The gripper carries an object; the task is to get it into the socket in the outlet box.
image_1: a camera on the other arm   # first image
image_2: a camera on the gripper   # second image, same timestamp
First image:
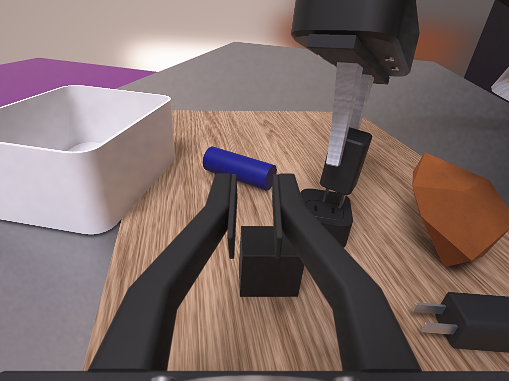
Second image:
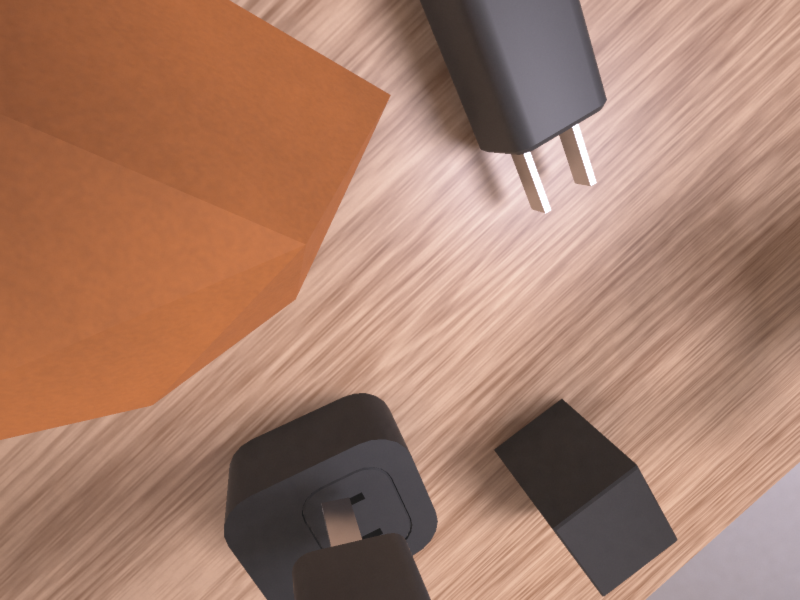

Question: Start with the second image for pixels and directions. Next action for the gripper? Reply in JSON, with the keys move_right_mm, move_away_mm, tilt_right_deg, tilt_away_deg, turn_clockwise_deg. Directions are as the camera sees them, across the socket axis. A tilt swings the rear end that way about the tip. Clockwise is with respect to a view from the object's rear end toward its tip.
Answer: {"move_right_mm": 5.5, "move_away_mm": 4.4, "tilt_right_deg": -2, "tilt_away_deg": 3, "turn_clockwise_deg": -20}
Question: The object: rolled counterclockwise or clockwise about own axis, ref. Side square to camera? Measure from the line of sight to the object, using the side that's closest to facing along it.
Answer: clockwise
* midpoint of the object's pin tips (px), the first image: (332, 203)
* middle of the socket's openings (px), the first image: (324, 209)
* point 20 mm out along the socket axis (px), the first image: (329, 186)
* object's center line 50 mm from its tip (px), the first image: (350, 143)
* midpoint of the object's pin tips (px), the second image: (336, 524)
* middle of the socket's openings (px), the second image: (359, 520)
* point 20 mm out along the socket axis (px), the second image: (378, 591)
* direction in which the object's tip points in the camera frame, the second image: [-0.29, -0.28, 0.91]
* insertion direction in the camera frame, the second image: [-0.26, -0.33, 0.91]
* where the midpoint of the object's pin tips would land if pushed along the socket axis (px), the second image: (334, 513)
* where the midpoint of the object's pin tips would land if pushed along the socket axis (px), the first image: (331, 207)
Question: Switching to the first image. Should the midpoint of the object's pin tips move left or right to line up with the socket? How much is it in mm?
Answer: left, 5 mm
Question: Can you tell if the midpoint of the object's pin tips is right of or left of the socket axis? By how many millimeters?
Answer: right, 5 mm
